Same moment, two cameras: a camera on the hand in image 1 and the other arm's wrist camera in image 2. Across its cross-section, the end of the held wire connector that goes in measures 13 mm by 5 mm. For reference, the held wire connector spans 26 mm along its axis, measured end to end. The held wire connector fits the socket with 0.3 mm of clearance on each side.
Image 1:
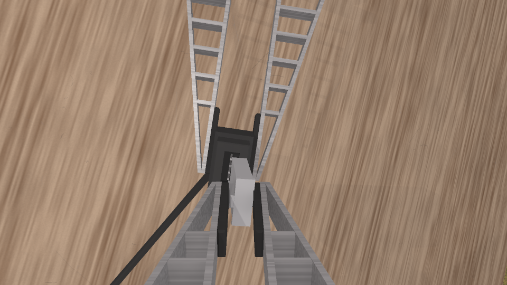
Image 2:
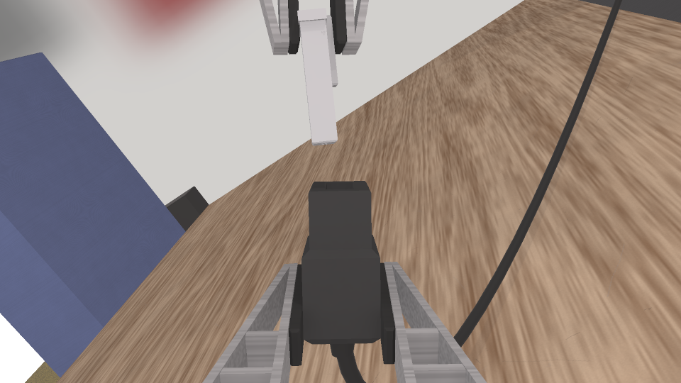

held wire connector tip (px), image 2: [324, 143]
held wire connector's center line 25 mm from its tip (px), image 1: [243, 202]
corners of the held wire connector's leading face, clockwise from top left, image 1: [232, 157], [246, 158], [242, 193], [228, 193]
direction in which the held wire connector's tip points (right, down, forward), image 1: [-0.10, -0.24, 0.97]
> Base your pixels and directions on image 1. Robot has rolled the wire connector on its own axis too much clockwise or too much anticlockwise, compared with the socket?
anticlockwise
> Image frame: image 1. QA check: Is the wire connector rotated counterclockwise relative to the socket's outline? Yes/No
Yes
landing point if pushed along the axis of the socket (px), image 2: [325, 186]
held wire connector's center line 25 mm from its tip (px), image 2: [311, 21]
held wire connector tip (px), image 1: [237, 175]
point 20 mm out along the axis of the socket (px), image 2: [337, 88]
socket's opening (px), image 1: [229, 170]
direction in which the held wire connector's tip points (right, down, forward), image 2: [0.10, 0.99, 0.05]
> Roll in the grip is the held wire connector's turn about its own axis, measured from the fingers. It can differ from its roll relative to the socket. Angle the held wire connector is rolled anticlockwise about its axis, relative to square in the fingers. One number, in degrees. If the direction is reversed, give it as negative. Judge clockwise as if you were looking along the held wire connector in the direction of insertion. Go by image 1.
-5
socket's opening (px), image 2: [339, 185]
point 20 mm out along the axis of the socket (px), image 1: [227, 184]
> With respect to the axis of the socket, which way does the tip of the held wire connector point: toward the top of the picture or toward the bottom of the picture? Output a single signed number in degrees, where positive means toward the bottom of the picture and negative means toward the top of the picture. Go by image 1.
-4
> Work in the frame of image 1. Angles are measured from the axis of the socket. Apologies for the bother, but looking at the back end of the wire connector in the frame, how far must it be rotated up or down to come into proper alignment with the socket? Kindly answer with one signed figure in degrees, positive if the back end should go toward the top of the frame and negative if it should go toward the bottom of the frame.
+4°
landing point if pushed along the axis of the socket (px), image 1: [237, 170]
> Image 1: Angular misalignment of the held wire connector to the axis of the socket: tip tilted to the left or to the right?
left
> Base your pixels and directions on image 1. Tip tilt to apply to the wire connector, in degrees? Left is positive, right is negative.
-4°
